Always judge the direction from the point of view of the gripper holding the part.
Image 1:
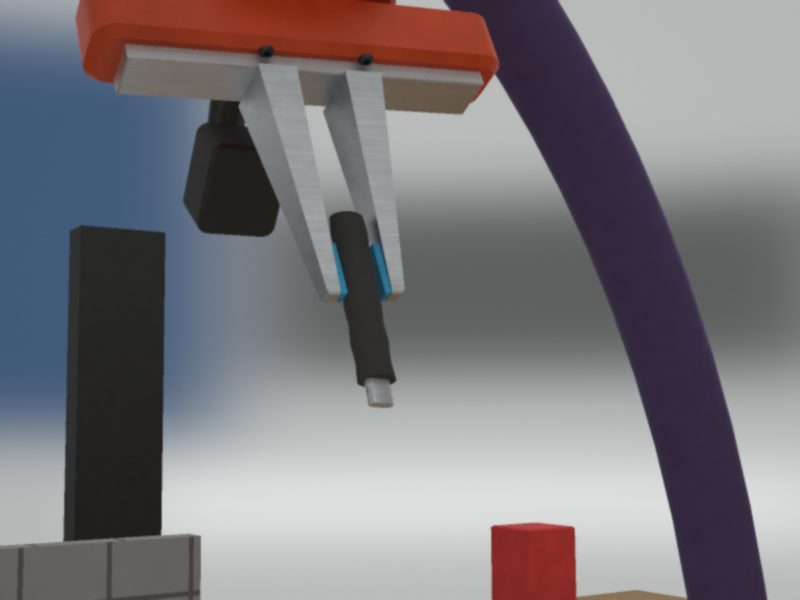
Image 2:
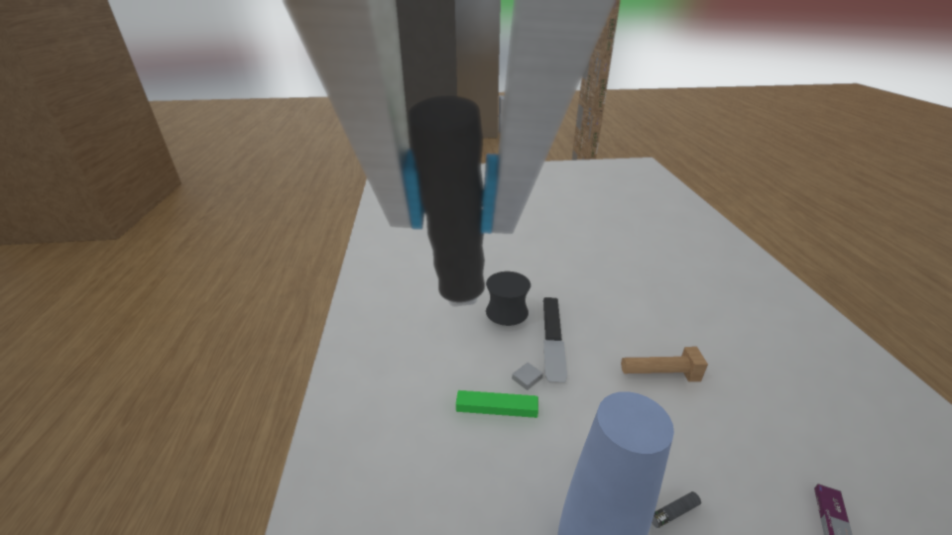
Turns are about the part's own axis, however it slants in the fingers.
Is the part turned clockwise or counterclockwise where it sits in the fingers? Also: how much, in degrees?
Counterclockwise, 9.4°
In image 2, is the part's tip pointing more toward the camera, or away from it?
Away
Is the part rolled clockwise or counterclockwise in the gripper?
Counterclockwise
